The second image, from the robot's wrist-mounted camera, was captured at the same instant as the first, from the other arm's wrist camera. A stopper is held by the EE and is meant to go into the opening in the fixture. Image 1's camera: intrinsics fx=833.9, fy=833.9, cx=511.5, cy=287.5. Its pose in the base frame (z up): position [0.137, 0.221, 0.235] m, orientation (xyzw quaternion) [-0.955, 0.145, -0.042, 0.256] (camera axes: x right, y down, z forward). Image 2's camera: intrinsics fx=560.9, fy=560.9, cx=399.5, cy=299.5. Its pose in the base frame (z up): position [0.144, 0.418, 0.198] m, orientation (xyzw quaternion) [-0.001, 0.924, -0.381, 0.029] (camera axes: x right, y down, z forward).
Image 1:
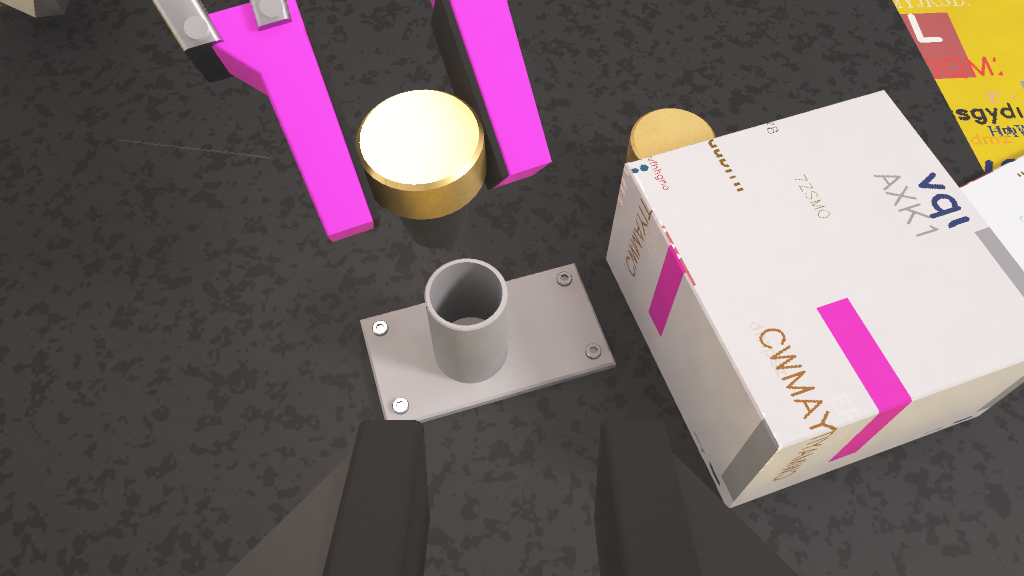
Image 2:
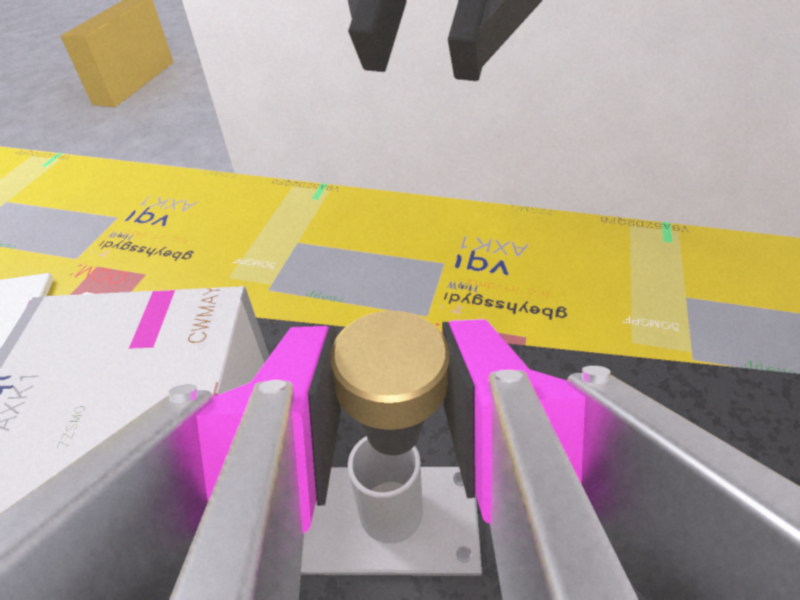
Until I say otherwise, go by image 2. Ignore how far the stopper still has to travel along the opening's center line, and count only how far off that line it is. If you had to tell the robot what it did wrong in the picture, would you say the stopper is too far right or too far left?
I'd say it's too far right.

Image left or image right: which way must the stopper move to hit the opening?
Image left

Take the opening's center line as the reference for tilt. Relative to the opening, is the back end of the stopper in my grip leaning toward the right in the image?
Yes

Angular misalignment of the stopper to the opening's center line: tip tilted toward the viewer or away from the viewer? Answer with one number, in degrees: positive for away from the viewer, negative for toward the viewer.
0

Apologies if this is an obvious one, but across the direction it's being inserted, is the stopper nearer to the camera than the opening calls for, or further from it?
nearer

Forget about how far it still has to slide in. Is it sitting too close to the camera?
Yes

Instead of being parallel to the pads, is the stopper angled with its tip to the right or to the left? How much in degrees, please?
0°
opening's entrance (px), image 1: (466, 293)
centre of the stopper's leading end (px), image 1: (436, 223)
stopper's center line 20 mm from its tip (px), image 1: (426, 174)
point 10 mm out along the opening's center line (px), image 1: (464, 274)
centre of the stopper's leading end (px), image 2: (393, 431)
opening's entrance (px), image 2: (383, 462)
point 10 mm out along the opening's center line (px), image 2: (381, 445)
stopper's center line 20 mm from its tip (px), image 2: (391, 386)
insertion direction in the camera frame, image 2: [0.05, 0.70, 0.71]
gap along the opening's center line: 27.3 mm
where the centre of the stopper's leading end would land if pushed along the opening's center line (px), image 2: (398, 479)
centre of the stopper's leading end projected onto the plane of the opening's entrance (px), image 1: (443, 279)

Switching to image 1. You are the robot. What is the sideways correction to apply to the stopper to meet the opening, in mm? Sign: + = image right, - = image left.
+5.7 mm

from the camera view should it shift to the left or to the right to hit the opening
to the right
